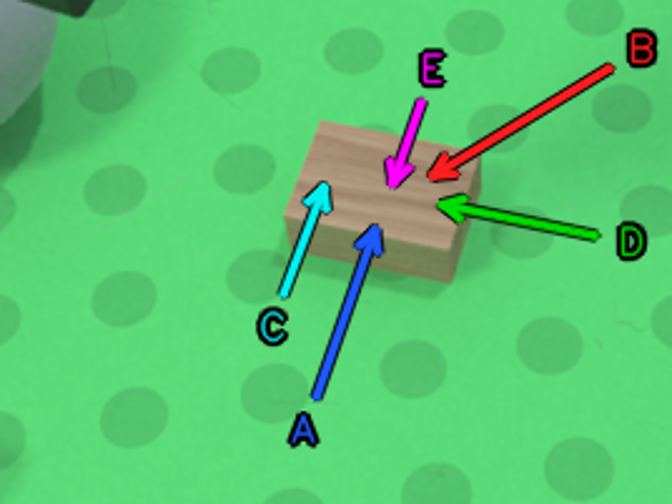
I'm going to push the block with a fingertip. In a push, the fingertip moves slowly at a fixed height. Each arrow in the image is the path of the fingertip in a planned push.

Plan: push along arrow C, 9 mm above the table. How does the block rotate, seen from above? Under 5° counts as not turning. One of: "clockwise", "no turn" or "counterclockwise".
clockwise
